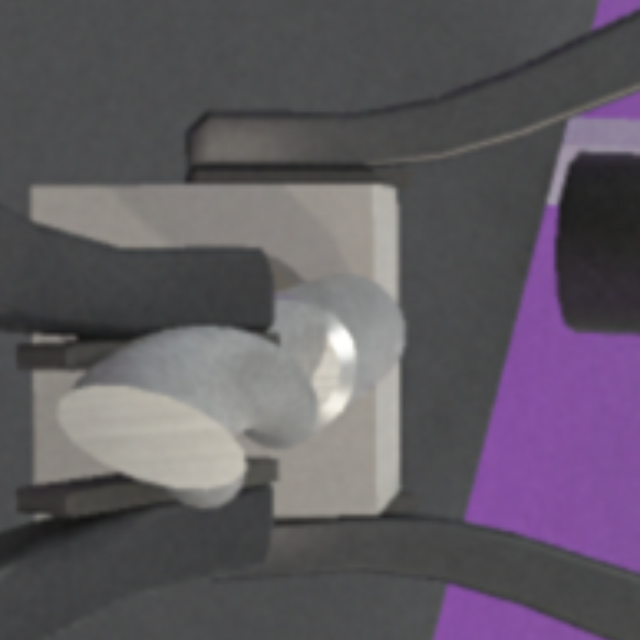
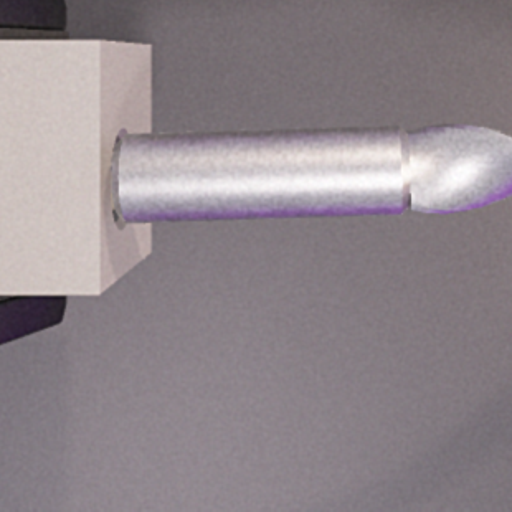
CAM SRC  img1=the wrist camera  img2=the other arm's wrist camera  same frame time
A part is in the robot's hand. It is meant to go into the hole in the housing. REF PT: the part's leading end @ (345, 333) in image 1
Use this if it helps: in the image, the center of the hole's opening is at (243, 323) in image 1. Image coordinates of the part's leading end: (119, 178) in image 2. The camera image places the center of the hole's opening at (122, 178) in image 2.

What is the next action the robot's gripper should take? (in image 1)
Shift the part 11 mm to the left and 1 mm toward the top of the picture. Then guide it straight in.
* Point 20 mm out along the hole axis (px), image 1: (209, 331)
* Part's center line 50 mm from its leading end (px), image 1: (261, 378)
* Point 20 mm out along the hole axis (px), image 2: (255, 178)
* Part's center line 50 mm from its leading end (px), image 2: (473, 167)
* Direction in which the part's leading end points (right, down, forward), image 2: [-1.00, 0.03, -0.02]
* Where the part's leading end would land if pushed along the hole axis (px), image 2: (105, 178)
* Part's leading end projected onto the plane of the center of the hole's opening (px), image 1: (347, 332)

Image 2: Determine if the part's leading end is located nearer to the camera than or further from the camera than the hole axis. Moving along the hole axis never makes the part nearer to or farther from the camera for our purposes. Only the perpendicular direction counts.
Nearer

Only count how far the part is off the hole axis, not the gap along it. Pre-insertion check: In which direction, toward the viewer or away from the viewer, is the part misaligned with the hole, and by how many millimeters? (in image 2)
Toward the viewer, 11 mm
